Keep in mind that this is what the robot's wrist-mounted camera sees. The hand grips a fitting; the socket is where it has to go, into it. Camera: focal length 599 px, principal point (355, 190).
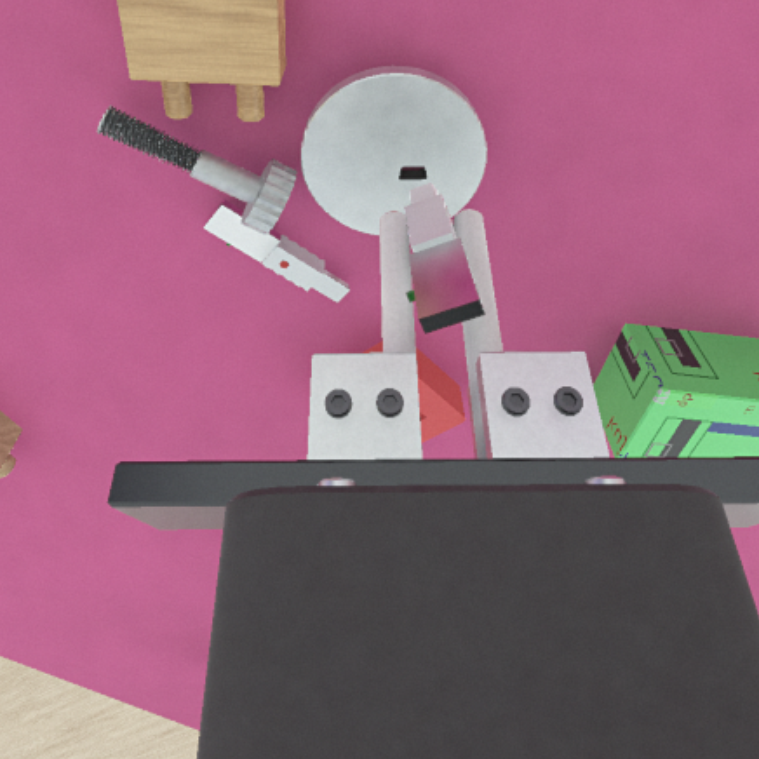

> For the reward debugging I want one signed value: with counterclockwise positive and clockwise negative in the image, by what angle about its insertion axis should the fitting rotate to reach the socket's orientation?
-20°
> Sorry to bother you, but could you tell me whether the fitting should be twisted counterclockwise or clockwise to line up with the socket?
Clockwise
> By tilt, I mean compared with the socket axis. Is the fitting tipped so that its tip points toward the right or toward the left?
Its tip points toward the left.
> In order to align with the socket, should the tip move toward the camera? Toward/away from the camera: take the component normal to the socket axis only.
no
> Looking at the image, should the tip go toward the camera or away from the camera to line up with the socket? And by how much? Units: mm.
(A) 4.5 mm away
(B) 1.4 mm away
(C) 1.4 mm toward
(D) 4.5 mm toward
A
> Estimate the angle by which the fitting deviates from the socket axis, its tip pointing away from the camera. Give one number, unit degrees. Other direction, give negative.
7
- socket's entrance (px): (413, 173)
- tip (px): (422, 192)
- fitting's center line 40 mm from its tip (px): (446, 292)
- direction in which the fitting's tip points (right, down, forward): [0.00, -0.42, 0.91]
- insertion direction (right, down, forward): [0.01, -0.53, 0.85]
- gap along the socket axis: 16.8 mm
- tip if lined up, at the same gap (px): (417, 209)
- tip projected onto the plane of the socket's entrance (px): (417, 156)
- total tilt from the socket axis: 7°
